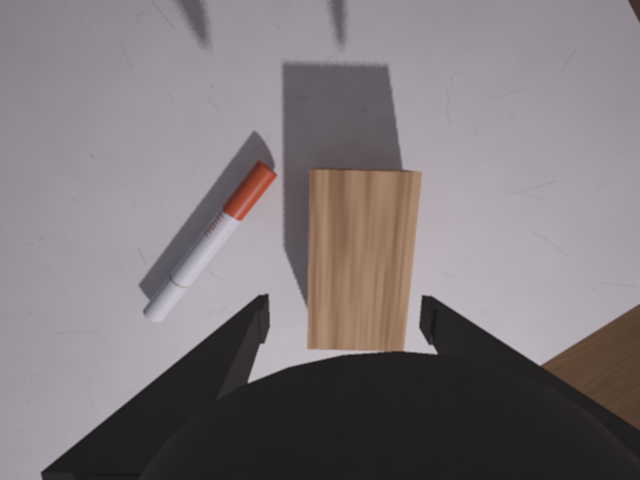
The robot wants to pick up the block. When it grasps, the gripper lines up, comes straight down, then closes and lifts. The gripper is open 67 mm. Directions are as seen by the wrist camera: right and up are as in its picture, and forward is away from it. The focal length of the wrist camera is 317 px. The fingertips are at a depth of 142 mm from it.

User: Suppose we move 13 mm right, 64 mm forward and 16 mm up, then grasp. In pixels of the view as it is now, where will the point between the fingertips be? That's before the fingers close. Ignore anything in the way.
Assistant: (356, 264)

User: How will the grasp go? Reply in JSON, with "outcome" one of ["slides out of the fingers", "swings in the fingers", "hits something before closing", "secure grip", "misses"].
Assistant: {"outcome": "secure grip"}
